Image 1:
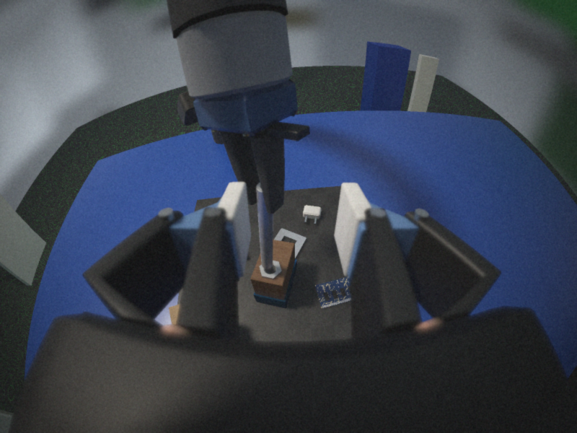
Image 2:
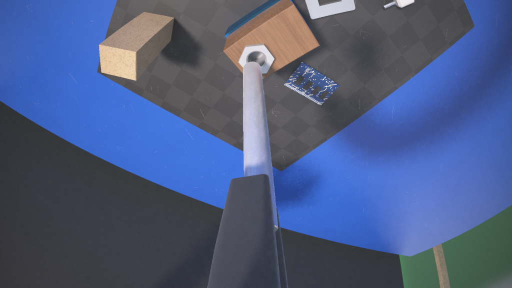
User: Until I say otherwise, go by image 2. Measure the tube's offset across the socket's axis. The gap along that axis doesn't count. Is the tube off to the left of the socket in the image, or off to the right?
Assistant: It's off to the left.
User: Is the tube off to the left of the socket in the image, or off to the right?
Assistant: It's off to the left.
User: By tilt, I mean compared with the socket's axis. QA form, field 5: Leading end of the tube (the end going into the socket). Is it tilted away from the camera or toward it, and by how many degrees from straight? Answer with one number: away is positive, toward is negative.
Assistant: -5.9°
